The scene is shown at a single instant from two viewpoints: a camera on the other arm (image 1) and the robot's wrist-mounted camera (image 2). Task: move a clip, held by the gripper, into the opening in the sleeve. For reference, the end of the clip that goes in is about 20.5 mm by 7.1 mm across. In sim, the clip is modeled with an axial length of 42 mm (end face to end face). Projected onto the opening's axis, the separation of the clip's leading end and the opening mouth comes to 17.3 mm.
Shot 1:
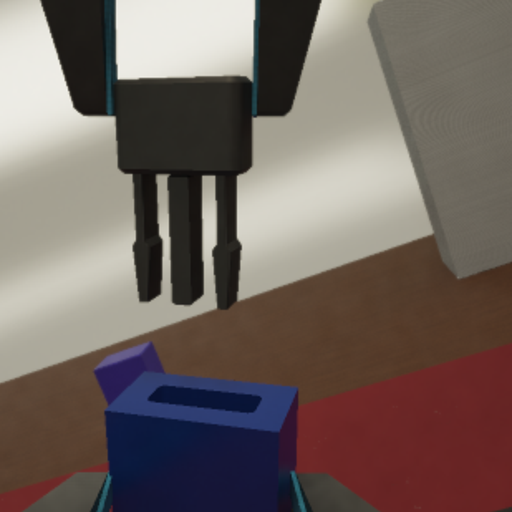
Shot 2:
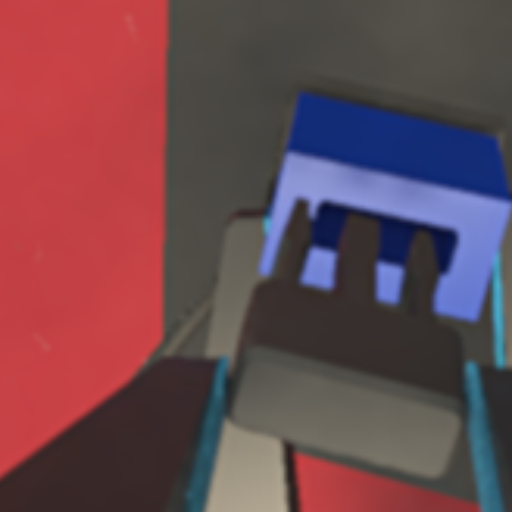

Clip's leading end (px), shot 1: (188, 300)
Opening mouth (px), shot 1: (204, 398)
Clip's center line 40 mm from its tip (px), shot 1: (182, 87)
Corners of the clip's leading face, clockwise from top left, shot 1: (138, 302), (153, 292), (238, 299), (226, 310)
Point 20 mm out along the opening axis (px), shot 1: (202, 300)
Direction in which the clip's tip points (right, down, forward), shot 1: [0.02, 0.95, 0.33]
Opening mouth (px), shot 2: (383, 238)
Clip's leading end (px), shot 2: (356, 238)
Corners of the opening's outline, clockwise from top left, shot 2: (318, 197), (462, 230), (448, 278), (306, 246)
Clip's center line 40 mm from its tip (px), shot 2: (346, 410)
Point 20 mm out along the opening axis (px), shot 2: (382, 305)
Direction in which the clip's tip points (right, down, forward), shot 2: [0.04, -0.34, 0.94]
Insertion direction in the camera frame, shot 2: [0.04, -0.34, 0.94]
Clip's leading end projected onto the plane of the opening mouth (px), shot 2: (359, 185)
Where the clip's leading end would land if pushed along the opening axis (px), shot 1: (190, 381)

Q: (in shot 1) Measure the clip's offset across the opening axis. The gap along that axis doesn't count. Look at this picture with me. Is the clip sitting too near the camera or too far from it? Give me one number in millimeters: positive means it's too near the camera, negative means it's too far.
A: -8.8 mm

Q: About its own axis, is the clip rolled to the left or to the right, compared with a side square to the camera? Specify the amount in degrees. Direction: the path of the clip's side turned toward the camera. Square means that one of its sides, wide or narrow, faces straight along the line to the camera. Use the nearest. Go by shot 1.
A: Left, 22°

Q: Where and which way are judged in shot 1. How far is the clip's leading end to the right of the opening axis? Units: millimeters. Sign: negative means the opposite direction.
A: -2.8

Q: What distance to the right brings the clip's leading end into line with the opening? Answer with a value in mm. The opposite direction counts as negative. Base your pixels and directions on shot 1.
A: 2.8

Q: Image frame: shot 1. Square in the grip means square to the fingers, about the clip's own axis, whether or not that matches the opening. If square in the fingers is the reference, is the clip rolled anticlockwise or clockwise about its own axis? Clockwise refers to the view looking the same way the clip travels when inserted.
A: Clockwise

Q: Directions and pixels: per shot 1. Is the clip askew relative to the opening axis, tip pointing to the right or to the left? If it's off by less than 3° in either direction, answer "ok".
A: ok

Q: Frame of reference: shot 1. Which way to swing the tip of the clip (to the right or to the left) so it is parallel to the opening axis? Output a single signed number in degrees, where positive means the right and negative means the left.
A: 0

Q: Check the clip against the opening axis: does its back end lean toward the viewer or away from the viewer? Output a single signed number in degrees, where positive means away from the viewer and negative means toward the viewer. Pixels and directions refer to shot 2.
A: 0

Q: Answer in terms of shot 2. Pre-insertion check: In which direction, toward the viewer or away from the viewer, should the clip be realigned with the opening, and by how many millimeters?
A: Away from the viewer, 8.4 mm

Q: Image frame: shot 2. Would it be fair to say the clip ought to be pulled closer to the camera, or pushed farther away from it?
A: pushed
